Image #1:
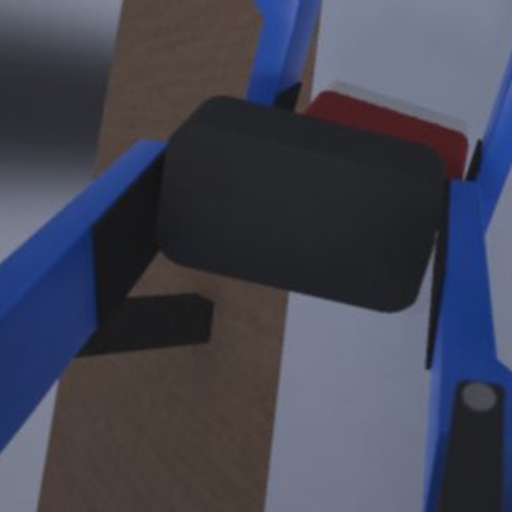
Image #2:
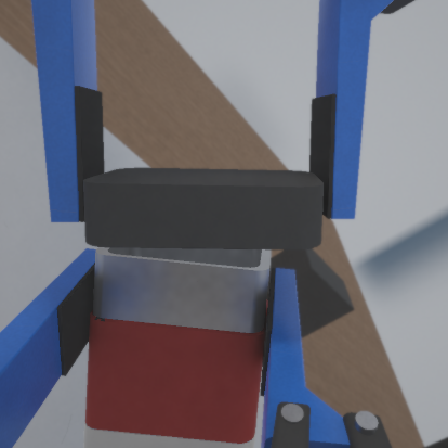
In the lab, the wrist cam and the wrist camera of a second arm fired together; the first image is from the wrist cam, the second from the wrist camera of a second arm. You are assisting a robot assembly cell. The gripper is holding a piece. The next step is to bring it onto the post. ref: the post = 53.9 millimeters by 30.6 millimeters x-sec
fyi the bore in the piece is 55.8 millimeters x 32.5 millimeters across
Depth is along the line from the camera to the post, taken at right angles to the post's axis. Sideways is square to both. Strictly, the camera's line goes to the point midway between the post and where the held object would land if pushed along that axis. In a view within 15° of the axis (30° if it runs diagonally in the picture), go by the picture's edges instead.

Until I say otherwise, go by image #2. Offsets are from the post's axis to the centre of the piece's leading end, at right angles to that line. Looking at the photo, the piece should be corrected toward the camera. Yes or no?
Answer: No
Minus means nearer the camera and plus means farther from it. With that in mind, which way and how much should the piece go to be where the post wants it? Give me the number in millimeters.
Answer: +24 mm
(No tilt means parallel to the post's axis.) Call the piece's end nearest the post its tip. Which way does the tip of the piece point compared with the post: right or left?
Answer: Right
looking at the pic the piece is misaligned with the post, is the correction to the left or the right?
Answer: to the left
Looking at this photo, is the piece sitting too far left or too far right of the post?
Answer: It's sitting too far right.
